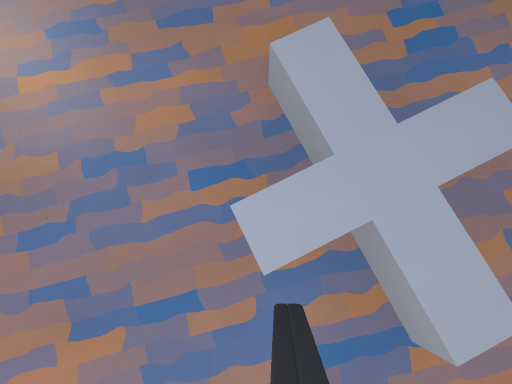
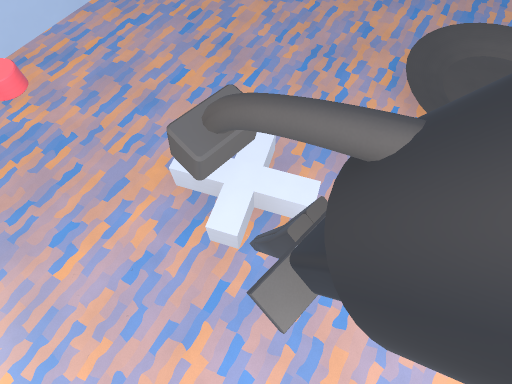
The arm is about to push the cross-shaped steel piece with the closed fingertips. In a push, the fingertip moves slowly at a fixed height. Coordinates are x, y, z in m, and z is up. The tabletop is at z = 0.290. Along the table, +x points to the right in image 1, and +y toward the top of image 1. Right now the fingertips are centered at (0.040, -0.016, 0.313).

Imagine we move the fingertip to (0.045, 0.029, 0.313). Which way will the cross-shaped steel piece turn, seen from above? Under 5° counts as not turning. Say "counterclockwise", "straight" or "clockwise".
clockwise
